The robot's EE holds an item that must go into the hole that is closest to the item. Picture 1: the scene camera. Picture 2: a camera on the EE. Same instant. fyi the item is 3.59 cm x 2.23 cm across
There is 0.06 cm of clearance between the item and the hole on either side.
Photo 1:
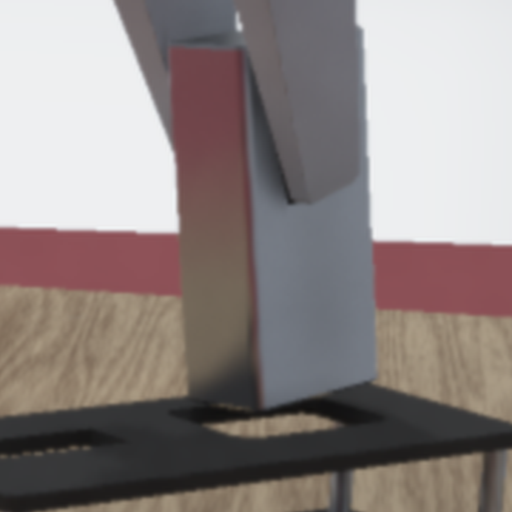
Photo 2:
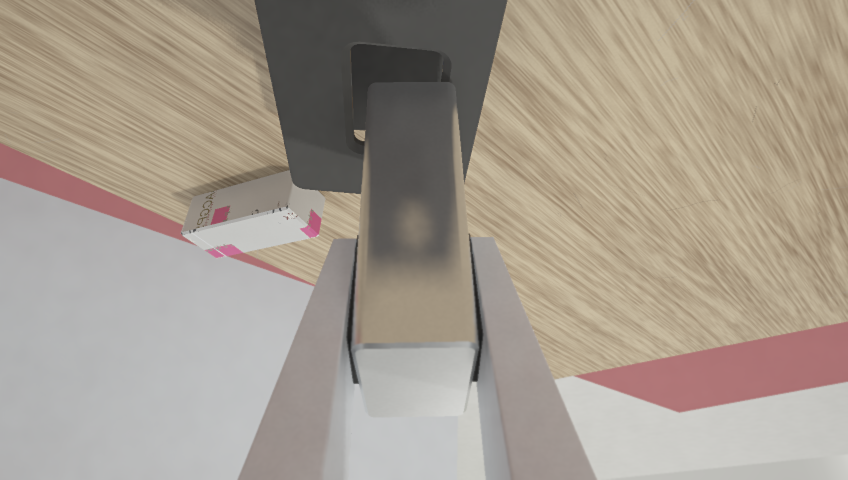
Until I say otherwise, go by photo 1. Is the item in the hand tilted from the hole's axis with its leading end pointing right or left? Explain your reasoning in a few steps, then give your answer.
Leading end at (283, 390)
50 mm back along its center line: (271, 147)
If it were straight, that would be at (300, 146)
The difference has a component of 28.4 px left
At about 4.98 px/mm, that's 28.4 / 4.98 = 5.7 mm
Its tail end leans asin(5.7 / 50) = 7° that way, so its leading end points right
So: right
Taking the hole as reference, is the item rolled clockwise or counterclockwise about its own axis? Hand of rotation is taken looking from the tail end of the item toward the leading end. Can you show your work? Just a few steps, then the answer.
Across its leading end, its midline runs from (222, 406) to (341, 375)
Matched to the hole, that would run from (218, 405) to (345, 375)
So it's rolled about 4° counterclockwise
So: counterclockwise
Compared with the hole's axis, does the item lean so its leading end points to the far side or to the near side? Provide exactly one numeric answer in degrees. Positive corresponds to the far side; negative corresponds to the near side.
1
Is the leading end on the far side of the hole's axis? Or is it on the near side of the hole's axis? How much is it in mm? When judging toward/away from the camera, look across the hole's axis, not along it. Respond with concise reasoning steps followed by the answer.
Photo 1: leading end at (283, 390), hole at (278, 415)
Photo 2: leading end at (412, 134), hole at (394, 107)
Let g be the gap along the axis, d the offset away from photo 1's camera, and s the offset to the right in photo 1
s ≈ 0.7 mm
In photo 1 it looks 5.2 mm out along the axis: 0.98 g + 0.21 d = 5.2
In photo 2 it looks 5.8 mm across the axis (right is positive): 0.78 d - 0.63 s = 5.8
Solving: g = 3.6 mm, d = 8.0 mm
So: 8.0 mm to the far side
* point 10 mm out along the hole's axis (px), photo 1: (281, 367)
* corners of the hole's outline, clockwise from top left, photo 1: (171, 412), (308, 396), (384, 418), (245, 435)
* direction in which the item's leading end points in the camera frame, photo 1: [0.07, 0.96, 0.28]
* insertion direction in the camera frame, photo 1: [-0.05, 0.96, 0.27]
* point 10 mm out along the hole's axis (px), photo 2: (391, 135)
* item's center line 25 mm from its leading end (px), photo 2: (413, 202)
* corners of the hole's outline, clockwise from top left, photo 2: (348, 47), (444, 56), (430, 156), (353, 149)
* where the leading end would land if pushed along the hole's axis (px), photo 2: (413, 124)
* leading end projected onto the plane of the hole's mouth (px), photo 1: (281, 407)
